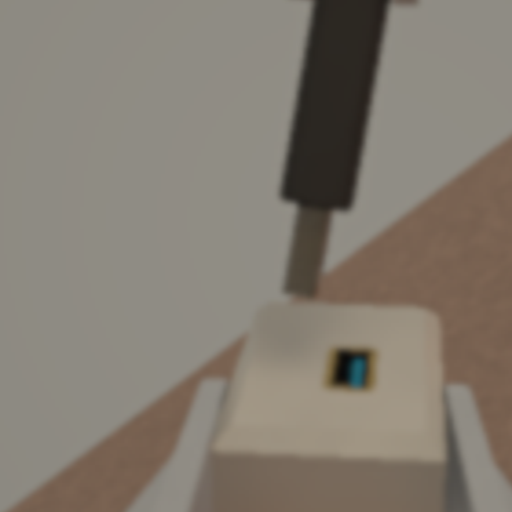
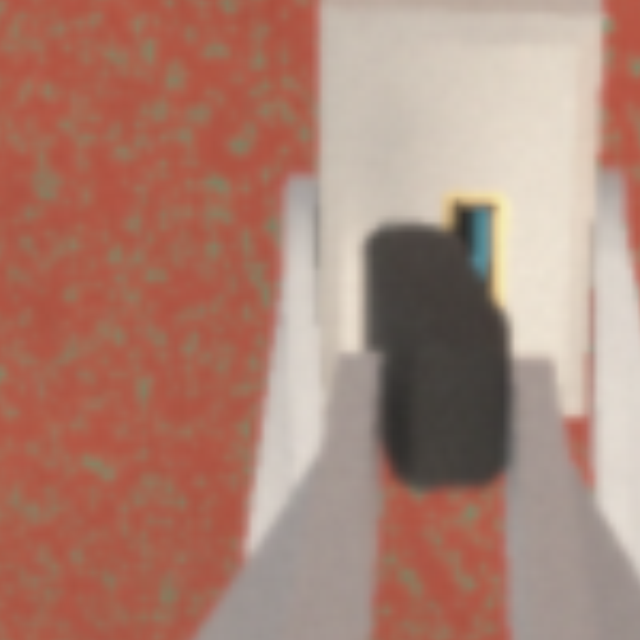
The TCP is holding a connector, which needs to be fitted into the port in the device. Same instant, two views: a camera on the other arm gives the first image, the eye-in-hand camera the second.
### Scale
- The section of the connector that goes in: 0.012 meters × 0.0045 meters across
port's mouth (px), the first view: (351, 368)
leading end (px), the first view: (301, 291)
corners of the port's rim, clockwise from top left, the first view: (336, 349), (370, 350), (367, 388), (330, 387)
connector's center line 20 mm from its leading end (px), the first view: (327, 146)
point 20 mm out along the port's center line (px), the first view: (354, 228)
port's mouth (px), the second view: (473, 254)
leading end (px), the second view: (400, 280)
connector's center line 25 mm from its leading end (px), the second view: (425, 338)
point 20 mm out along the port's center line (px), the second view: (468, 343)
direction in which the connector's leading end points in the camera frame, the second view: [-0.13, -0.14, 0.98]
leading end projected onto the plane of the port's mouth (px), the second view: (405, 237)
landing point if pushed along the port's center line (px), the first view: (300, 360)
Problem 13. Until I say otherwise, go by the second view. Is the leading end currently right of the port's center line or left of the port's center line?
left
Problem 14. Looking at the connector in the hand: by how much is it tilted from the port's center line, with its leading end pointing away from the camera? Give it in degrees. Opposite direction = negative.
15
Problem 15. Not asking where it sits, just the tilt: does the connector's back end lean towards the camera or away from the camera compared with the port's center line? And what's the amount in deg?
15 degrees towards
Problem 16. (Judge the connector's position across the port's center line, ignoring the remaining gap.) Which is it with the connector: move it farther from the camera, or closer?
Move it farther from the camera, 1 mm.
